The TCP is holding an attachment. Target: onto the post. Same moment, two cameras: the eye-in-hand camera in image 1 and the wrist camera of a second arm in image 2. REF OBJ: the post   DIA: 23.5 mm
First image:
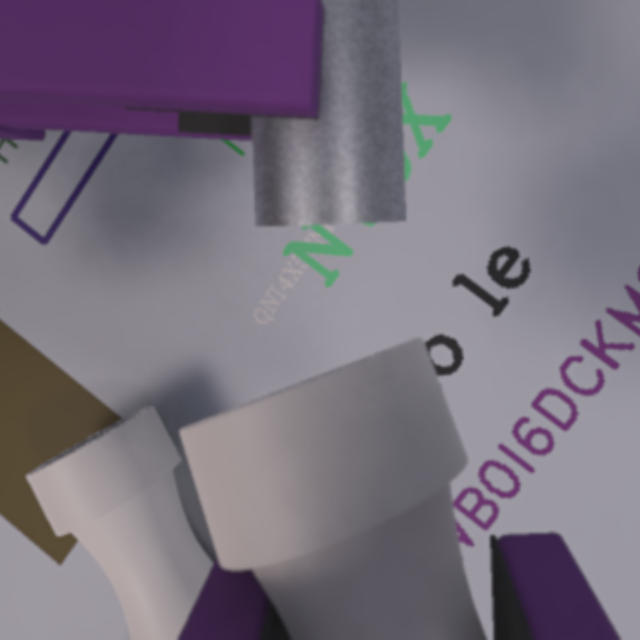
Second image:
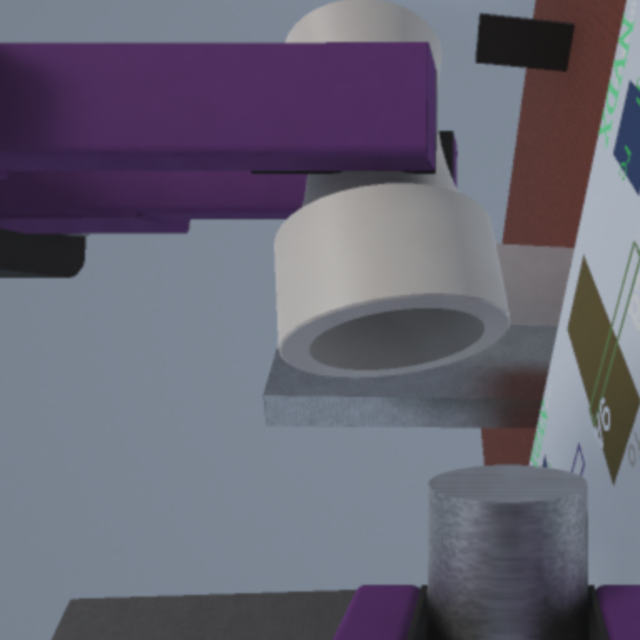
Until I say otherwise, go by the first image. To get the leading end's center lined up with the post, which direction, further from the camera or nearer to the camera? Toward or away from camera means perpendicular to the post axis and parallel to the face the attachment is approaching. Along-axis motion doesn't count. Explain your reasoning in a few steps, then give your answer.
The first image: leading end at [304, 380], post at [331, 224]
The second image: leading end at [399, 342], post at [507, 481]
Let g be the gap along the axis, d the offset away from the first image's camera, and s the offset to the right in the first image
s ≈ -4.7 mm
In the first image it looks 20.7 mm out along the axis: 1.0 g - 0.01 d = 20.7
In the second image it looks -15.9 mm across the axis (right is positive): 1.0 d + 0.09 s = -15.9
Solving: g = 20.5 mm, d = -15.5 mm
=> Further

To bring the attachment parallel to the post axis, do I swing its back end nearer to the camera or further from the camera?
Further
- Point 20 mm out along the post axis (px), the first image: [336, 351]
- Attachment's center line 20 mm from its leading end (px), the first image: [356, 530]
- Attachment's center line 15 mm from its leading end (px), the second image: [388, 251]
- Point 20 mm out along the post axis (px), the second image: [507, 346]
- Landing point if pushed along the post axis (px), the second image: [397, 486]
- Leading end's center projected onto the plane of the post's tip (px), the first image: [298, 226]

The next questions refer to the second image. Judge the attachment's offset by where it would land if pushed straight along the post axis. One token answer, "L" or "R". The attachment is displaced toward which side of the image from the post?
L
